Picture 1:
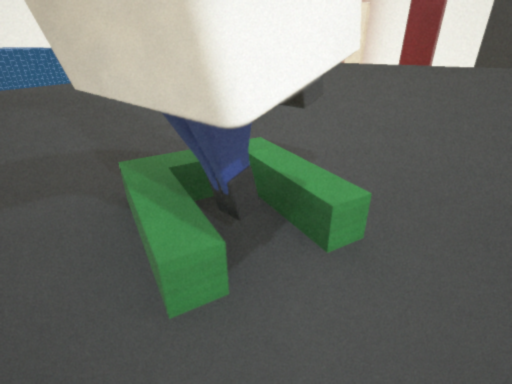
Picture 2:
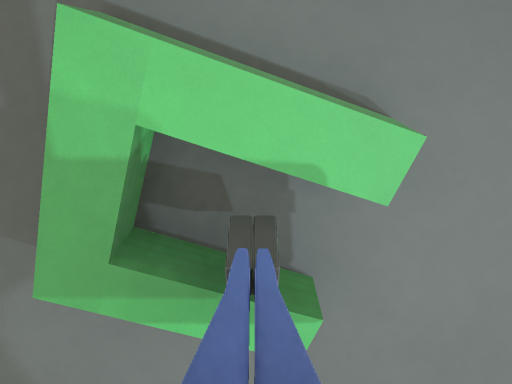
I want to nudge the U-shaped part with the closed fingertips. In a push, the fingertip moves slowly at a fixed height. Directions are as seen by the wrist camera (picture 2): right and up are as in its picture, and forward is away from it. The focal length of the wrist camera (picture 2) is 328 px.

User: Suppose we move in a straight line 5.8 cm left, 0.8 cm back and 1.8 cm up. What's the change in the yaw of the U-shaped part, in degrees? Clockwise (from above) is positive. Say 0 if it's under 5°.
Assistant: 0
